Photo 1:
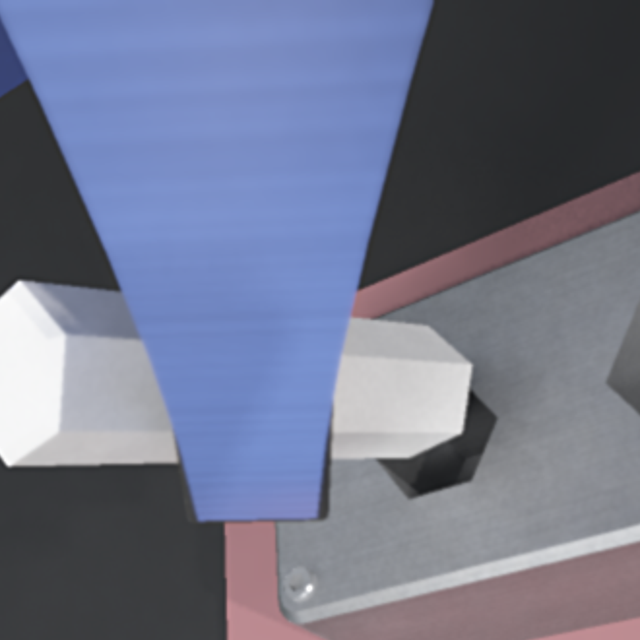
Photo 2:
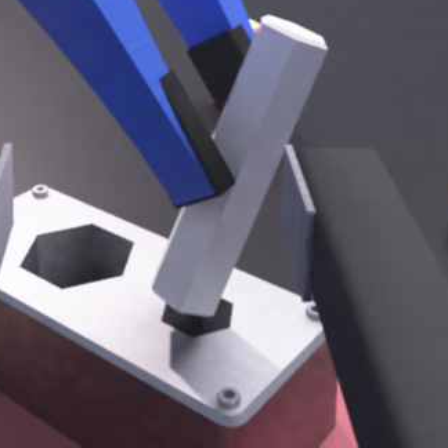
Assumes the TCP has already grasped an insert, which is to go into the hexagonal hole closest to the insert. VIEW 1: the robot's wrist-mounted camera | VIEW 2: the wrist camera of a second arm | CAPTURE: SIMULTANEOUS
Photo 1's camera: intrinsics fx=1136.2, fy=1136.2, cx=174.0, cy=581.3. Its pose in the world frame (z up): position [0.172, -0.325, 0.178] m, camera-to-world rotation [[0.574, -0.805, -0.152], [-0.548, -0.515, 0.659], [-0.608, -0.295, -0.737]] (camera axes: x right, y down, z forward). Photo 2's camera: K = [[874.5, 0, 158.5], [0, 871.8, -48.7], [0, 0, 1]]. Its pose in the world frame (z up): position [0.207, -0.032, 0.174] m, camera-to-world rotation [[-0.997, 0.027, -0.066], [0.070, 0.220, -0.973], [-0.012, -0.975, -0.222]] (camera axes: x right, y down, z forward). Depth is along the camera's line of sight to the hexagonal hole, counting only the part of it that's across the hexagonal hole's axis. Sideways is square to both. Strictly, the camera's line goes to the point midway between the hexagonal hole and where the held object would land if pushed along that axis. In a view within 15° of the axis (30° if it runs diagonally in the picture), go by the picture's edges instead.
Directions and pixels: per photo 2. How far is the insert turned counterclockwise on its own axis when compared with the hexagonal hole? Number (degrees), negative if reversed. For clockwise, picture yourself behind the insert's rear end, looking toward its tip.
2
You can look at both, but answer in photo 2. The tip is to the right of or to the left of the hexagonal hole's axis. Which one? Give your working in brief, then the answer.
Tip at (181,297), hexagonal hole at (197,312)
Gap along the axis ≈ 5.9 mm
Pushed straight in, it lands at (181,318)
Its miss has a component of 15.8 px left
Scale that way ≈ 4.01 px/mm
Offset = 15.8 / 4.01 = 3.9 mm
So: left
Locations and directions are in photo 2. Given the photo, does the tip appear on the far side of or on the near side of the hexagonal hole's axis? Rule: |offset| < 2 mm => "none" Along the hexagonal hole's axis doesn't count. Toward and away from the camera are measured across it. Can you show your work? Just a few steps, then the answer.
Photo 2: tip at (181,297), hexagonal hole at (197,312)
Photo 1: tip at (423,392), hexagonal hole at (434,438)
Let g be the gap along the axis, d the offset away from photo 2's camera, and s the offset to the right in photo 2
s ≈ -3.9 mm
In photo 2 it looks 3.3 mm out along the axis: 0.82 g + 0.58 d + 0.01 s = 3.3
In photo 1 it looks 5.7 mm out along the axis: 0.58 g - 0.81 d - 0.03 s = 5.7
Solving: g = 5.9 mm, d = -2.6 mm
So: near side
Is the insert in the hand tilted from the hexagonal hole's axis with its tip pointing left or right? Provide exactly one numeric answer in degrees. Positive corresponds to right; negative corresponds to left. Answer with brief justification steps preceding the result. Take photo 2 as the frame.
Tip at (181,297)
50 mm back along its center line: (259,114)
If it were straight, that would be at (180,108)
The difference has a component of 80.1 px right
At about 4.22 px/mm, that's 80.1 / 4.22 = 19.0 mm
Its rear end leans asin(19.0 / 50) = 22° that way, so its tip points left
So: -22
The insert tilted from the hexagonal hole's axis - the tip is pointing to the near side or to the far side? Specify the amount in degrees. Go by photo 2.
near side, 8 deg
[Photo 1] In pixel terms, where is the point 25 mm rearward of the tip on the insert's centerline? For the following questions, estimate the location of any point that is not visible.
(310,387)
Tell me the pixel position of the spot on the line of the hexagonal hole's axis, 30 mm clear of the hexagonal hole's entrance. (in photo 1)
(331,348)
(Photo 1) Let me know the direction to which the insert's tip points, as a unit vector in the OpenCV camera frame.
[0.74, -0.09, 0.67]
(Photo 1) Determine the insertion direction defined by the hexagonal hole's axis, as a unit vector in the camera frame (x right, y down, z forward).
[0.61, 0.29, 0.74]
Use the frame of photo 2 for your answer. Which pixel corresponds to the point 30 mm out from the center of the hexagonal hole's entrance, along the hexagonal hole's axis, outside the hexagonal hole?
(197,203)
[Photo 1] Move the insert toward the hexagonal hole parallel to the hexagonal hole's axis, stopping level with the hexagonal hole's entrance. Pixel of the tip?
(441,409)
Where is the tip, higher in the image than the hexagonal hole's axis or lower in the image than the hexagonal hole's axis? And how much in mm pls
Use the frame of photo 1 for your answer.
higher, 3.8 mm
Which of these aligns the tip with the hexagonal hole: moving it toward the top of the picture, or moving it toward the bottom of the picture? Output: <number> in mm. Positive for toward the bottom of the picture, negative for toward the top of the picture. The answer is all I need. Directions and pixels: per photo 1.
3.8
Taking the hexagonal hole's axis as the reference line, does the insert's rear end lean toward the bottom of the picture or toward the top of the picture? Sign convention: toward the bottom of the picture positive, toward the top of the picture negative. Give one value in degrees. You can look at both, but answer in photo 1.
22
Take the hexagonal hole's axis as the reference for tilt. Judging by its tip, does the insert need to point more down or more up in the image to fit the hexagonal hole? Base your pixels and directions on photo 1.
down
